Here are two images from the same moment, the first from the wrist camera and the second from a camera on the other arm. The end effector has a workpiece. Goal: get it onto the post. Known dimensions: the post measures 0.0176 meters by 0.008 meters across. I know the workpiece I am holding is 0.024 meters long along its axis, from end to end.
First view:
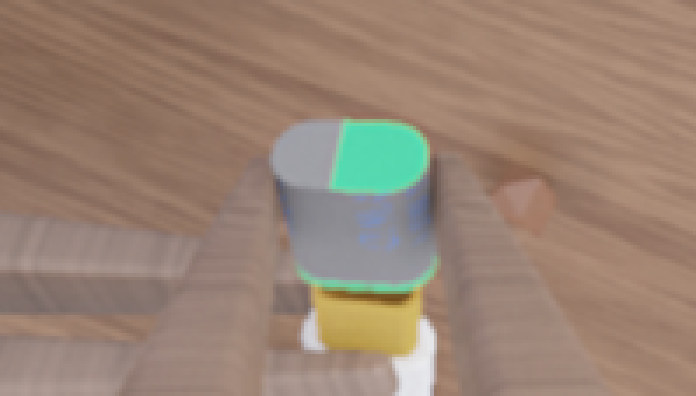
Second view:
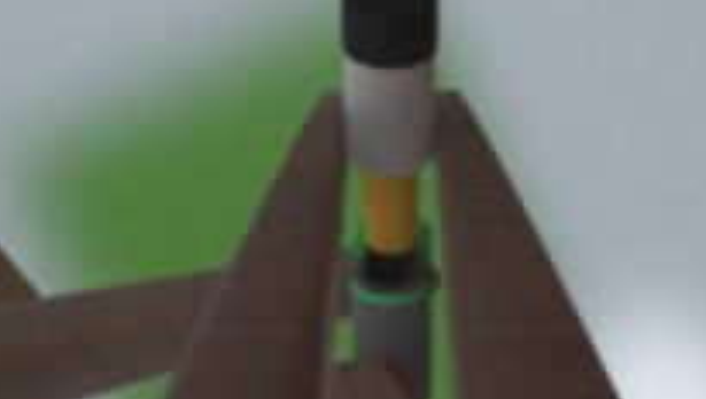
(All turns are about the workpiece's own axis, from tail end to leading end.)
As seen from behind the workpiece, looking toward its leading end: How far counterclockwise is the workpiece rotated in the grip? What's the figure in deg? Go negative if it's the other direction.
-10
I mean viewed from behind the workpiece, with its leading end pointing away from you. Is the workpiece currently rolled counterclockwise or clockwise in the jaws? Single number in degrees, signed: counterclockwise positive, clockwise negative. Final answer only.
-10
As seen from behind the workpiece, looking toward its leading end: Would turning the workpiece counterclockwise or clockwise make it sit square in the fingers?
counterclockwise
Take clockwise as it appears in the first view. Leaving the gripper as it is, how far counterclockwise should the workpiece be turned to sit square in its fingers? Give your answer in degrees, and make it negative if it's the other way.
10
